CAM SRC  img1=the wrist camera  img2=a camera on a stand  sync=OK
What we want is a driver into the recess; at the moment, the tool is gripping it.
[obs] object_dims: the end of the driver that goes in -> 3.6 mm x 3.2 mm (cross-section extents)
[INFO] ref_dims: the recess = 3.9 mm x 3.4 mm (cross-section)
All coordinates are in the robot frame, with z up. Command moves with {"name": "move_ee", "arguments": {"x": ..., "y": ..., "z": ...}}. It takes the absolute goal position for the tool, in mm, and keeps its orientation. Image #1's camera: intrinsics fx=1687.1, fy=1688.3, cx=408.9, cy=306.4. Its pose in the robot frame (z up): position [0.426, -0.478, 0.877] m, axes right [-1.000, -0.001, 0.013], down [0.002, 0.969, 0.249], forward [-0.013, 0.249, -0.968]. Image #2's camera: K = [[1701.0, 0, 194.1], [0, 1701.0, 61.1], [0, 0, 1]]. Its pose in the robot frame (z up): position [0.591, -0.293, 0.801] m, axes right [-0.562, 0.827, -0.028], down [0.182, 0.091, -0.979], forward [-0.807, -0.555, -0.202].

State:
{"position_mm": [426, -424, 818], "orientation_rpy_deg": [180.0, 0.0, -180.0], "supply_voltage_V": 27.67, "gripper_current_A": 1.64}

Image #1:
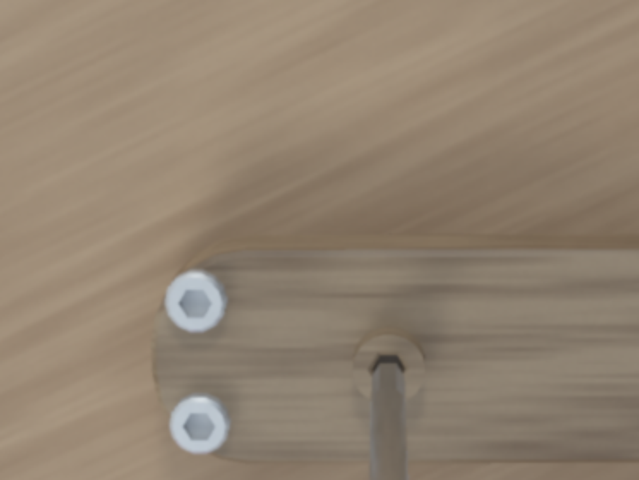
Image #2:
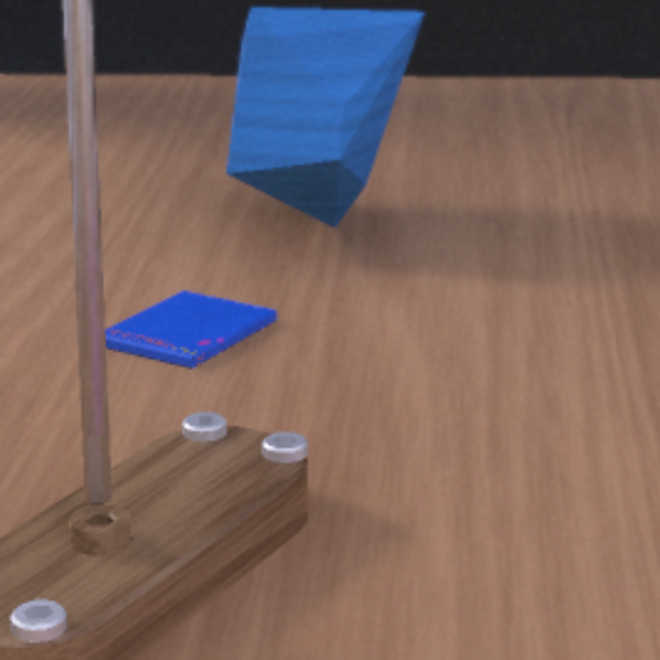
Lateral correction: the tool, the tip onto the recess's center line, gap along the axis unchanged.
{"name": "move_ee", "arguments": {"x": 426, "y": -424, "z": 818}}

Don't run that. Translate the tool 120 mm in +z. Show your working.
Now at [426, -424, 818]
Move by [0, 0, 120]
x: 426 + 0 = 426
y: -424 + 0 = -424
z: 818 + 120 = 938
So: {"name": "move_ee", "arguments": {"x": 426, "y": -424, "z": 938}}
